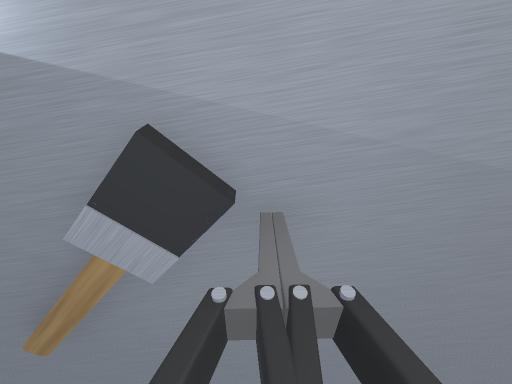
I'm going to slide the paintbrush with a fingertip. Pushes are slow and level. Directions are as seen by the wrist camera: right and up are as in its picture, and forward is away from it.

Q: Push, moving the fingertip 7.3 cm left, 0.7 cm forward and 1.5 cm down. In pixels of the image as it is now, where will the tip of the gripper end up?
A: [134, 253]

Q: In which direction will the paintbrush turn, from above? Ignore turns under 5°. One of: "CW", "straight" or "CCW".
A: CCW

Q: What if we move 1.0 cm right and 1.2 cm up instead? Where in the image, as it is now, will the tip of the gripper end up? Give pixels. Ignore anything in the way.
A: [291, 202]

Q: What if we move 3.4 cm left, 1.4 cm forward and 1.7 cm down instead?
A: [208, 253]

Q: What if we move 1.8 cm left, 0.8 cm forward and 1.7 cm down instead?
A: [237, 256]

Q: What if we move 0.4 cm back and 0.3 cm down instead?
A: [271, 235]

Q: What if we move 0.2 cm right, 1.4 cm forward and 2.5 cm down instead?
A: [273, 266]
